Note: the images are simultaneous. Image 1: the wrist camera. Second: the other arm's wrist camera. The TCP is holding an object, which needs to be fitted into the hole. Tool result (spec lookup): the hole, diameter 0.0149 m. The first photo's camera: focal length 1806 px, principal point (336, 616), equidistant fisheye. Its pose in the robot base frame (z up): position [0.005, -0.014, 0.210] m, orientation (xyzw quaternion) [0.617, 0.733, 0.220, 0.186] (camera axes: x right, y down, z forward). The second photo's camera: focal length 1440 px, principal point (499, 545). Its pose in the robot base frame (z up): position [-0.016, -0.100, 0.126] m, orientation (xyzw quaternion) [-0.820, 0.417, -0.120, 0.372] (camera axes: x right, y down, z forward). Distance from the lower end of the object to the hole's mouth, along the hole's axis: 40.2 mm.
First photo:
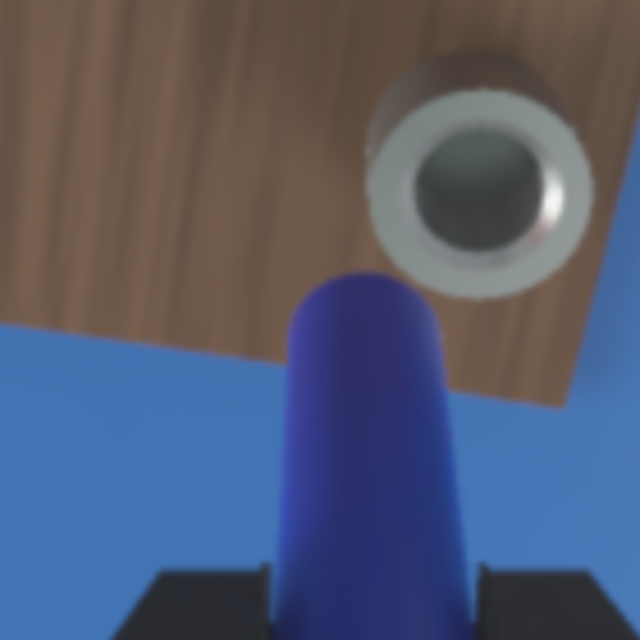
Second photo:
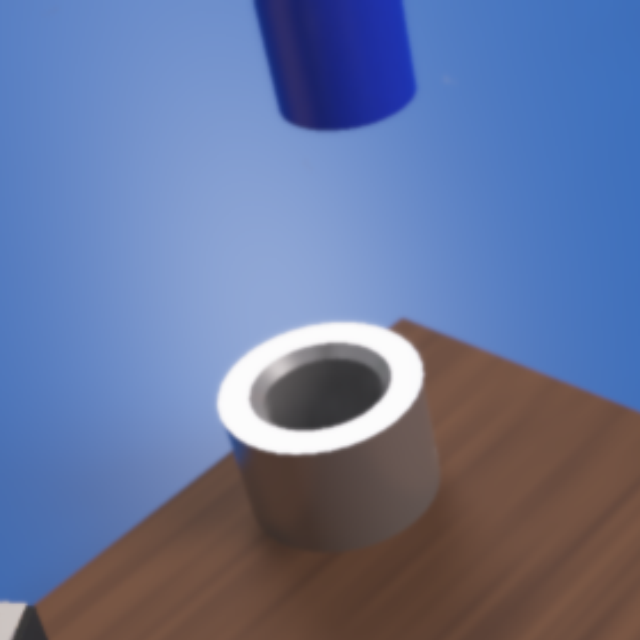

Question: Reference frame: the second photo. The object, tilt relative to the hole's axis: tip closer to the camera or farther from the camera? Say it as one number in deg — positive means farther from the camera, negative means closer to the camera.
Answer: 0
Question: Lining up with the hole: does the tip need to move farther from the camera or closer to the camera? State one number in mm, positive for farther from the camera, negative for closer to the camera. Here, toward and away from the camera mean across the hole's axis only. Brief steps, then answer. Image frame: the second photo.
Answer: The second photo: tip at (347, 96), hole at (320, 385)
The first photo: tip at (364, 342), hole at (480, 196)
Let g be the gap along the axis, d the offset away from the second photo's camera, and s the offset to the right in the second photo
s ≈ 9.8 mm
In the second photo it looks 26.7 mm out along the axis: 0.81 g + 0.59 d - 0.02 s = 26.7
In the first photo it looks 10.8 mm out along the axis: 0.35 g + 0.83 d + 0.44 s = 10.8
Solving: g = 39.7 mm, d = -8.9 mm
=> +8.9
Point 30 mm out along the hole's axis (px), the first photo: (503, 304)
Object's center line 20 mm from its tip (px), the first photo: (367, 446)
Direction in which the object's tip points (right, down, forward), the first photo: [0.00, -0.55, 0.83]
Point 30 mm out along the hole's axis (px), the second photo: (264, 164)
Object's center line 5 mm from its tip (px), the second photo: (337, 47)
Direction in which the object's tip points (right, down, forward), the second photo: [0.11, 0.71, 0.69]
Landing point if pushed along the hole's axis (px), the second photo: (411, 413)
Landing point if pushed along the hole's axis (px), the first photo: (359, 190)
